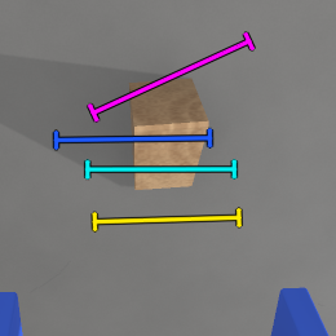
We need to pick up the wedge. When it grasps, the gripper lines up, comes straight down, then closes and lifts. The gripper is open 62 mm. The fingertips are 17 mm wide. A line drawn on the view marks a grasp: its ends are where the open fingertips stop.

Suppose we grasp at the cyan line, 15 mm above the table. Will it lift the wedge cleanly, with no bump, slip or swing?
Yes.
